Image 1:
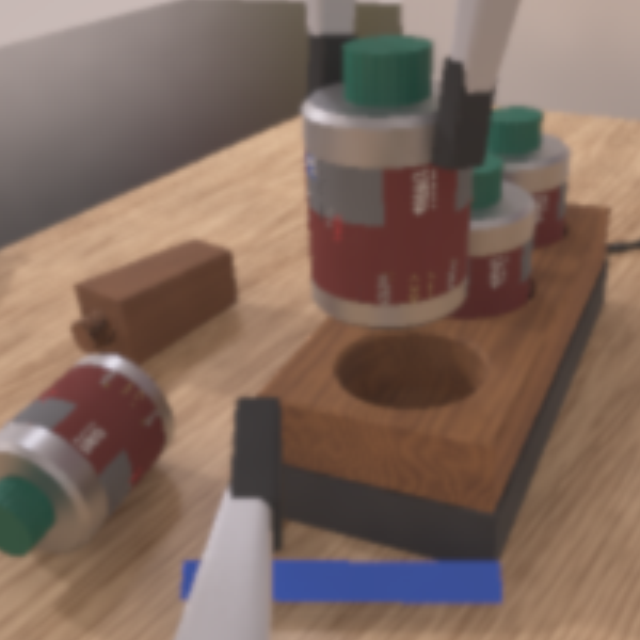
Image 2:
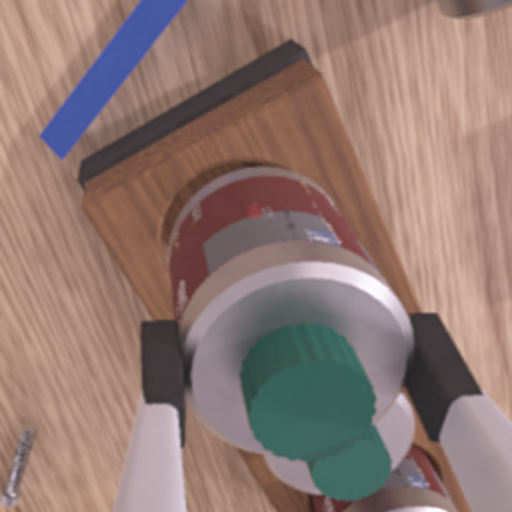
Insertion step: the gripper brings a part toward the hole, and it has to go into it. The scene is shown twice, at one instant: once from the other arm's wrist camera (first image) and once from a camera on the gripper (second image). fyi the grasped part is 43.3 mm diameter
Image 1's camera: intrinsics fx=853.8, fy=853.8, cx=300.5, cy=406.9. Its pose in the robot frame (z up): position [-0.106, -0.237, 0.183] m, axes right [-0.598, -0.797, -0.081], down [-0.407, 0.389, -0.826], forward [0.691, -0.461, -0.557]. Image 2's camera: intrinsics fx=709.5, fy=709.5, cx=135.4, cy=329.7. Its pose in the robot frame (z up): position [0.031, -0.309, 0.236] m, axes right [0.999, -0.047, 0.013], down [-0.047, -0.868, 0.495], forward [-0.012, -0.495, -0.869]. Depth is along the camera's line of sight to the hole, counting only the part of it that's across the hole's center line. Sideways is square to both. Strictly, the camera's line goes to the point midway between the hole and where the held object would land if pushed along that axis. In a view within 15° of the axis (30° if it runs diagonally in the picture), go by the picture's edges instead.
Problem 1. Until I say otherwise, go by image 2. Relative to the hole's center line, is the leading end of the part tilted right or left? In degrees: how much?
Right, 1.0°
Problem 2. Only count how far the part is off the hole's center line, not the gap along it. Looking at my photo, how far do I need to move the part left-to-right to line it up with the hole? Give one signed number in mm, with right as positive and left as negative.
-3.0 mm
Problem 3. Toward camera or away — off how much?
8.0 mm toward the camera.
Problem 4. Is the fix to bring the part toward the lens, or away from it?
Away from the lens, 8.0 mm.
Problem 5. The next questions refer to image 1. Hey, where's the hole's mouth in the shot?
(411, 365)
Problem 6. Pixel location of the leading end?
(388, 296)
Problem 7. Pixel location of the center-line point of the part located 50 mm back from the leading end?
(388, 116)
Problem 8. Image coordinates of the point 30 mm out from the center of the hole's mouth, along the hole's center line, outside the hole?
(410, 275)
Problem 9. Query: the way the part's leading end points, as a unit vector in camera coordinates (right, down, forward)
[0.06, 0.83, 0.55]
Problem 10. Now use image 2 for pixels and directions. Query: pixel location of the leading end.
(254, 248)
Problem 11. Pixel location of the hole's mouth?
(238, 239)
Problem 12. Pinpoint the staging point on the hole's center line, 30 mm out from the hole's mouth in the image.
(255, 285)
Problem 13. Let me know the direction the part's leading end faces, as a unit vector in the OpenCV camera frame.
[0.00, -0.52, 0.86]
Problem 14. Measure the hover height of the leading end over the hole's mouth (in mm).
26.6 mm
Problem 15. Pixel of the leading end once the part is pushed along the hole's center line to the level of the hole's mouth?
(239, 211)
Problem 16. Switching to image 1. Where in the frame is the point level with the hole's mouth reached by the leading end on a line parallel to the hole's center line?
(390, 375)
